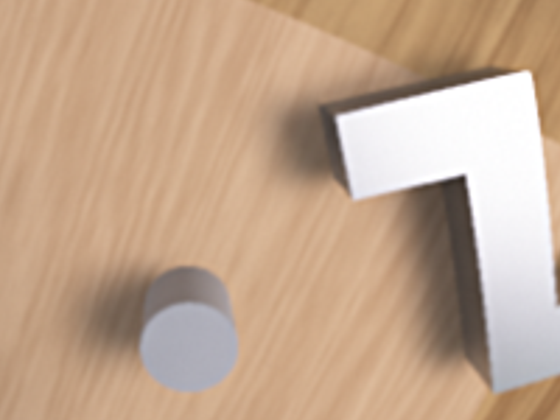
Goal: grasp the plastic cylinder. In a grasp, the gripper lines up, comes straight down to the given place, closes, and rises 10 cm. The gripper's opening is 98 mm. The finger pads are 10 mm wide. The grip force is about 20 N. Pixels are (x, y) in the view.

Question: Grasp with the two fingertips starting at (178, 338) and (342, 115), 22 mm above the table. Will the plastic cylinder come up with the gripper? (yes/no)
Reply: no
